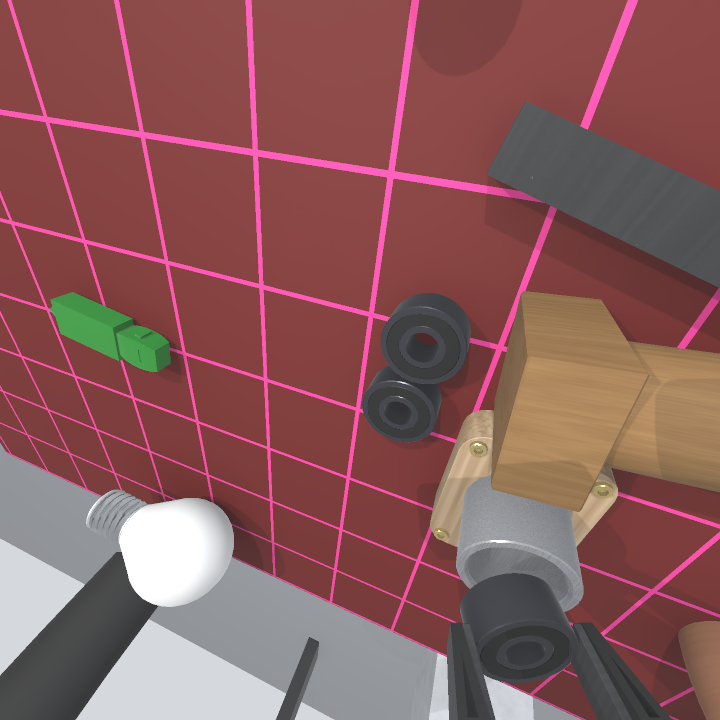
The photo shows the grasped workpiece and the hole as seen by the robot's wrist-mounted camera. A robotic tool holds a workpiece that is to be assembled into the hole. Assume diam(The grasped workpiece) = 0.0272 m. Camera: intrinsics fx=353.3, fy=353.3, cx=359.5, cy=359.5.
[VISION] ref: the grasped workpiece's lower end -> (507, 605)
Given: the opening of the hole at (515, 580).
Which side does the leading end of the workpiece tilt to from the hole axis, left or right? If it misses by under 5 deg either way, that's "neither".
left
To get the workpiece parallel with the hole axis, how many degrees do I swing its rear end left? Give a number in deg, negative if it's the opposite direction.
21
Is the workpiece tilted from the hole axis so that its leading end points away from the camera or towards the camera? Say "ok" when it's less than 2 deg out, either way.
away
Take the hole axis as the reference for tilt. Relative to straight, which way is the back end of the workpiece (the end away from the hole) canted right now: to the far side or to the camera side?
Camera side
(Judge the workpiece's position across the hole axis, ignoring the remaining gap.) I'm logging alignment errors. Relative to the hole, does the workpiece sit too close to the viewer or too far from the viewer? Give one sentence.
It sits too far from the viewer.
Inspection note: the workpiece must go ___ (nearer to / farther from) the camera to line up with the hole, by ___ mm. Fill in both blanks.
Nearer to, 3.2 mm
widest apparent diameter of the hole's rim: 104 px
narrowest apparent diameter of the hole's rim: 54 px
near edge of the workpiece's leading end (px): (505, 573)
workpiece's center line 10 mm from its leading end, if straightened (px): (507, 644)
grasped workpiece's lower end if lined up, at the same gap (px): (516, 601)
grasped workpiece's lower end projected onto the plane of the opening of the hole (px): (507, 584)
